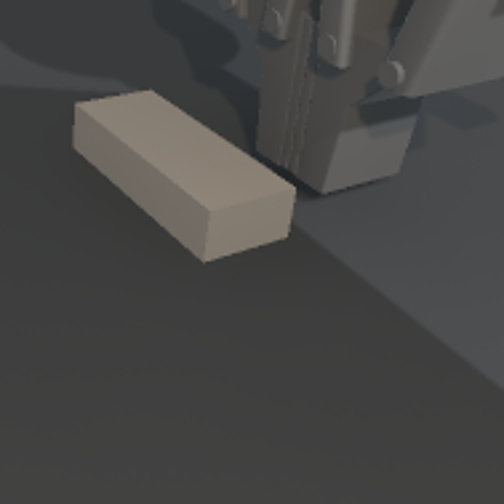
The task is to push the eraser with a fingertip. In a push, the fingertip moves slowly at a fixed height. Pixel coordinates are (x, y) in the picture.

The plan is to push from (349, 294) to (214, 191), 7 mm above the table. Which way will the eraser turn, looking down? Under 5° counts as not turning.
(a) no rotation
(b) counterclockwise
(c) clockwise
a

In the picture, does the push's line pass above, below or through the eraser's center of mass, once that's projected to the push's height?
Through it

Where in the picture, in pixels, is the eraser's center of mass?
(173, 165)

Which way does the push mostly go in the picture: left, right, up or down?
left
